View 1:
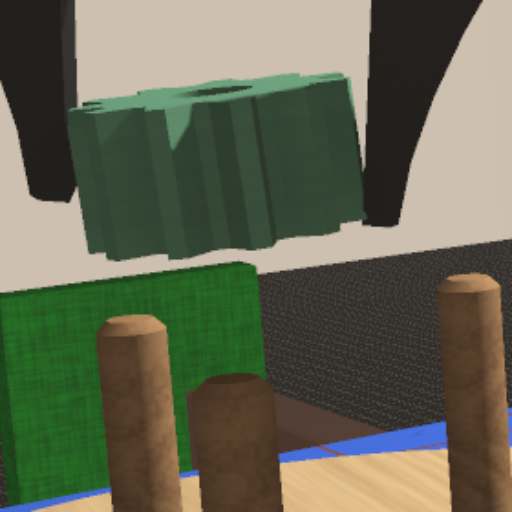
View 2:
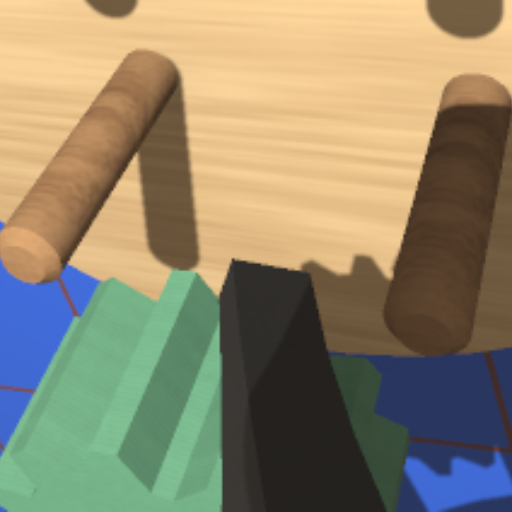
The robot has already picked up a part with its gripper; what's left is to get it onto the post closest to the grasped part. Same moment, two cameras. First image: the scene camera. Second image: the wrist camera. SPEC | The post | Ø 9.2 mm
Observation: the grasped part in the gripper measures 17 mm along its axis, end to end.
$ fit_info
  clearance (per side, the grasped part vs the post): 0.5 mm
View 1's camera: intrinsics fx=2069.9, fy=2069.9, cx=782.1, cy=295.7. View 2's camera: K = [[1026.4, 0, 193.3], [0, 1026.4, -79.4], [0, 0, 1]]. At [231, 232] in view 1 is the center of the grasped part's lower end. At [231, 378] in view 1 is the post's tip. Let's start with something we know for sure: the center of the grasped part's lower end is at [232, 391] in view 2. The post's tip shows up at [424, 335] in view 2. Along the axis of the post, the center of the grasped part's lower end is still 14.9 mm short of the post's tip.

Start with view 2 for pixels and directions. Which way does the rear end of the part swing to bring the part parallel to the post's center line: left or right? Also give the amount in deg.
left, 1 degree
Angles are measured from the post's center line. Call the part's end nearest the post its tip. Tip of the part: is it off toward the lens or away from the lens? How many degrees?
Toward the lens, 4°
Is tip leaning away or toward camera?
toward
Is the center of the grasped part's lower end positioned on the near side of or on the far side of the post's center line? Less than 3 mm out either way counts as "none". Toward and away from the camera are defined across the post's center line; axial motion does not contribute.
none
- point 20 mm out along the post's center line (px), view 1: [217, 207]
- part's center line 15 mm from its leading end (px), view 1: [212, 109]
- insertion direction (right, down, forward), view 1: [0.04, 0.98, 0.17]
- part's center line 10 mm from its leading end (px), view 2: [196, 492]
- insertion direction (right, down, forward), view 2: [0.36, -0.47, 0.81]
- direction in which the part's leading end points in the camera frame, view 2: [0.35, -0.53, 0.77]
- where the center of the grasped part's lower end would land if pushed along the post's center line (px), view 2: [278, 274]
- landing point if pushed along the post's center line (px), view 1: [241, 352]
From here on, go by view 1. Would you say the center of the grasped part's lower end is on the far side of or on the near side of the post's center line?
far side
